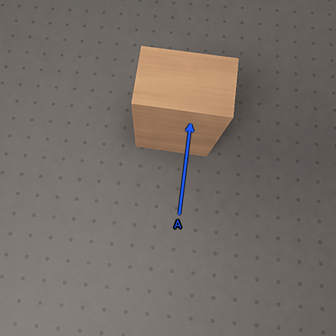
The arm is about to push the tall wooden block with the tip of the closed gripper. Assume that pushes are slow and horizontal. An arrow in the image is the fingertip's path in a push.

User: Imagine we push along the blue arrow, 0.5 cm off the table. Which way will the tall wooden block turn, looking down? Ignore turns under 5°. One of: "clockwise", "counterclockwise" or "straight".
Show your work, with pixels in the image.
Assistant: The push goes from [179, 213] to [190, 124].
In the image, it goes mostly up.
The center of mass is at [178, 109]. Projected to the push's height, it's at [174, 127].
The push's line passes right of the center of mass.
Pushing up, right of the center of mass, turns it counterclockwise.
Answer: counterclockwise
